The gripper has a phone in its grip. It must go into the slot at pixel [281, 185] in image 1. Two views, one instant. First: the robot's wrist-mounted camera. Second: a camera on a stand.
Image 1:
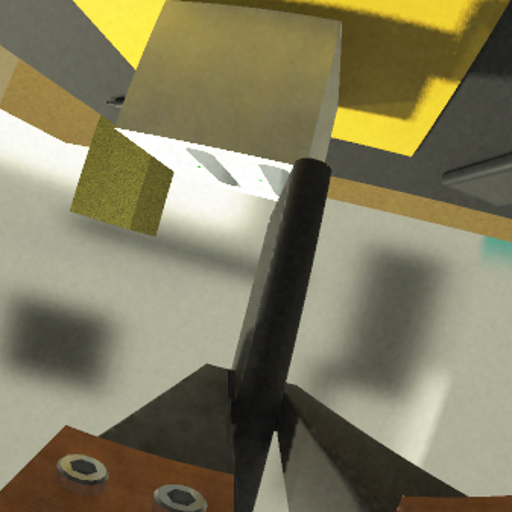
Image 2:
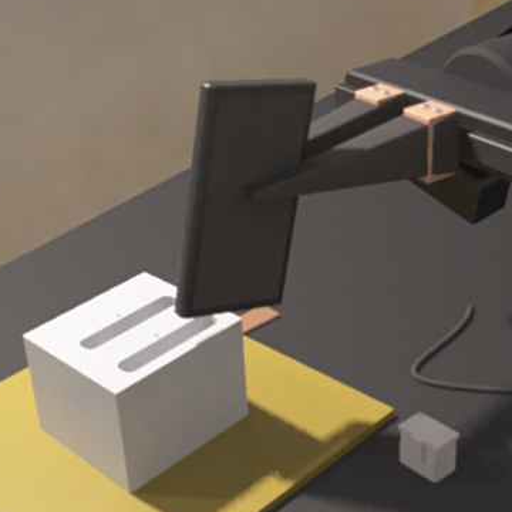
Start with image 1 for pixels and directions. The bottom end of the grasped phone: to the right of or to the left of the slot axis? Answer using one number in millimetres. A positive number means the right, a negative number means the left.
6
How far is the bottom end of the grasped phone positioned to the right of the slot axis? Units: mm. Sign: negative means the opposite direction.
6
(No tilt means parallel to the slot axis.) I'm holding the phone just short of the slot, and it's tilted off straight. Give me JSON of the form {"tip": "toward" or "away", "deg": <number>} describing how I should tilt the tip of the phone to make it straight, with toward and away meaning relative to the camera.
{"tip": "toward", "deg": 13}
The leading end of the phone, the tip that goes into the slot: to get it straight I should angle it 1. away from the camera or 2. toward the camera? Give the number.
2
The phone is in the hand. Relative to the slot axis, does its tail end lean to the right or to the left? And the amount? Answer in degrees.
right, 1°
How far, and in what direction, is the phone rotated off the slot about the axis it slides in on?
13 degrees clockwise
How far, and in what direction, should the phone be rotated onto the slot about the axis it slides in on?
13 degrees counterclockwise
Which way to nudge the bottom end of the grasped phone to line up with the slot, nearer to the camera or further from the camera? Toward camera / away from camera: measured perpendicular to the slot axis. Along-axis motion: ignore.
further
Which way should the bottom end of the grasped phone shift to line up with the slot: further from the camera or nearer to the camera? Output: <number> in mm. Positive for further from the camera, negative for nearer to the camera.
32
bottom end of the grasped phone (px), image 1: [296, 196]
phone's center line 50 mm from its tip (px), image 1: [260, 346]
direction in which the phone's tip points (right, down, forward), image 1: [0.23, -0.91, 0.33]
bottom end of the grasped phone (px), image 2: [228, 308]
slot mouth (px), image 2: [168, 342]
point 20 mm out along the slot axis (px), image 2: [164, 306]
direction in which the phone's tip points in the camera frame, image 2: [-0.09, 0.93, 0.35]
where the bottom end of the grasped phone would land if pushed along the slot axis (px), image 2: [229, 323]
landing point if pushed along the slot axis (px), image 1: [302, 172]
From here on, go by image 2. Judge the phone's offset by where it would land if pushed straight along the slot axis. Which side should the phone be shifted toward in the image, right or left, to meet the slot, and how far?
Left, 30 mm
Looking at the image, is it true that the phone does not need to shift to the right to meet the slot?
Yes
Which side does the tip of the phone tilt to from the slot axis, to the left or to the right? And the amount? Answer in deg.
left, 11°
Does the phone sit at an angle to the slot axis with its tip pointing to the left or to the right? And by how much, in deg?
left, 11°
